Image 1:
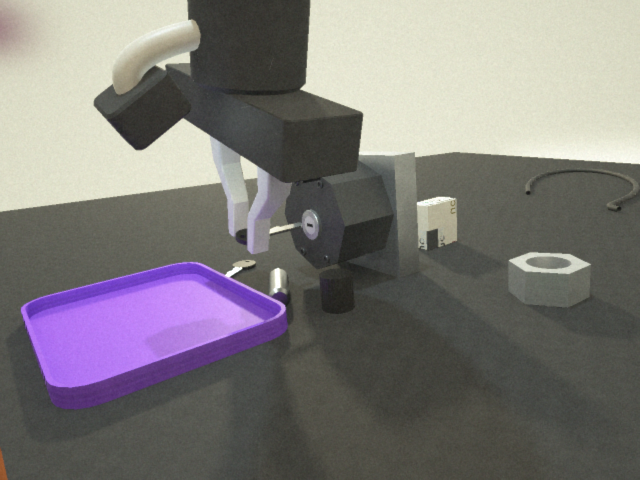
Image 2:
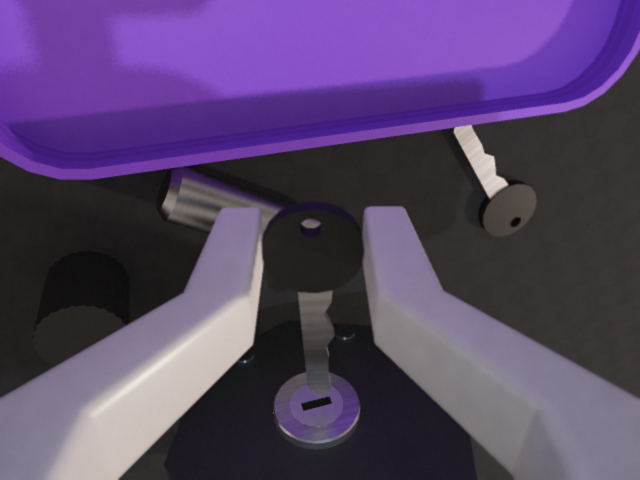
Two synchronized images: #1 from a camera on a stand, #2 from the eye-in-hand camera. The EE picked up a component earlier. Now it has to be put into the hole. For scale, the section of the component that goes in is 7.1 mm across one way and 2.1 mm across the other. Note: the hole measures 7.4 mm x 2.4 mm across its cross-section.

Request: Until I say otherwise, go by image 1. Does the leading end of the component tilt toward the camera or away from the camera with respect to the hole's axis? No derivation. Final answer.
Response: Away

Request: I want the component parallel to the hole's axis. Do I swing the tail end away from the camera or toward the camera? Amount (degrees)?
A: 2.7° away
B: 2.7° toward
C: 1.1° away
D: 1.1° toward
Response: A

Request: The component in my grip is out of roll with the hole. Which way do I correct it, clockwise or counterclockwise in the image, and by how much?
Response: Counterclockwise, by 16.0°.

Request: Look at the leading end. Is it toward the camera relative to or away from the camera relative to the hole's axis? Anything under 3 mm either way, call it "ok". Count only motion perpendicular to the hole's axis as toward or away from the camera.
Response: ok

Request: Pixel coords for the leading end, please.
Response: (301, 224)

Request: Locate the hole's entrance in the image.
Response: (309, 225)

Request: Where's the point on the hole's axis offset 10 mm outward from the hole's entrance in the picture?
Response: (298, 228)

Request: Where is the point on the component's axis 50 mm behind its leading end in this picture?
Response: (238, 239)

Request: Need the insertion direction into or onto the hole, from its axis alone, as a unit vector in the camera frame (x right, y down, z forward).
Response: [0.82, -0.21, 0.53]

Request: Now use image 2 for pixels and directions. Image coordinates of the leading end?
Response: (323, 390)

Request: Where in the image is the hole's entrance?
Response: (316, 403)

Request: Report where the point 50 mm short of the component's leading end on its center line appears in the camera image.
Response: (309, 210)

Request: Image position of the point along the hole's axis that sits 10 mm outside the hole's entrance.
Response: (316, 375)

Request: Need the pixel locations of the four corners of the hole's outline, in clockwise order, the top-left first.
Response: (300, 403), (329, 396), (332, 403), (303, 411)

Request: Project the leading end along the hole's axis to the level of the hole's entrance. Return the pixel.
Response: (323, 408)

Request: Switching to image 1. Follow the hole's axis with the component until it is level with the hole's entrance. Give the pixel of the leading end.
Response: (308, 222)

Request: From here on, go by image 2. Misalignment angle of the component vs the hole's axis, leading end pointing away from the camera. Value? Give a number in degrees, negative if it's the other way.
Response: 1.0
